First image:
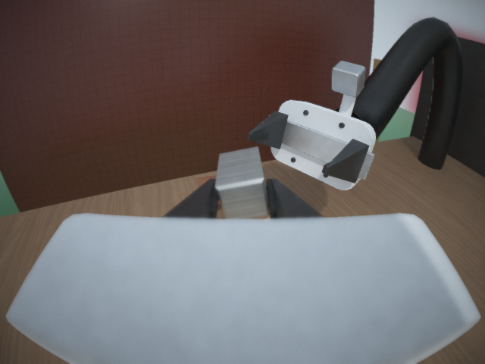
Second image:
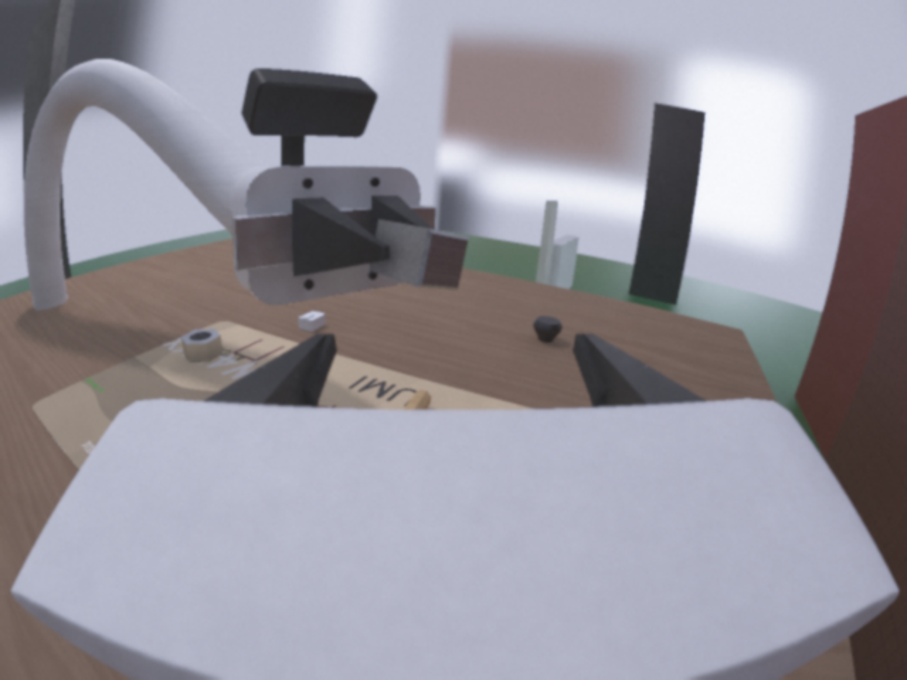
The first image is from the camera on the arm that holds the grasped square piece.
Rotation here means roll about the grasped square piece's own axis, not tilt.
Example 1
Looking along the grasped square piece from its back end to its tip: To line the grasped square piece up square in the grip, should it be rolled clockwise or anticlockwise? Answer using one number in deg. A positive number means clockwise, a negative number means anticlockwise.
11

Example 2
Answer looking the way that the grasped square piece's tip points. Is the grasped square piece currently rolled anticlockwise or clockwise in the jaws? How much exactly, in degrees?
Anticlockwise, 11 degrees

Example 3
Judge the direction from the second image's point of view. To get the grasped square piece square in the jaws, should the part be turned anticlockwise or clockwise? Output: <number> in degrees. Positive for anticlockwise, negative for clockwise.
11
